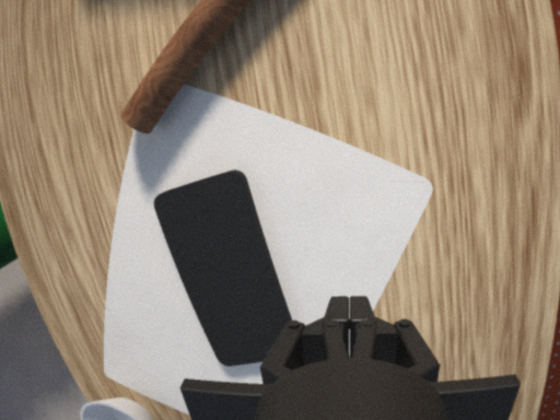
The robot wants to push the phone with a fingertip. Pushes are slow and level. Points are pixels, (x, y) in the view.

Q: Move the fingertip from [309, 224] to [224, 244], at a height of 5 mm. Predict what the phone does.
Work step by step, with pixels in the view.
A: In the view, it goes mostly left.
The center of mass is at [228, 278].
The push's line passes above the center of mass.
Pushing left, above the center of mass, turns it counterclockwise.
Answer: It slides, and turns counterclockwise by about 25° (seen from above).
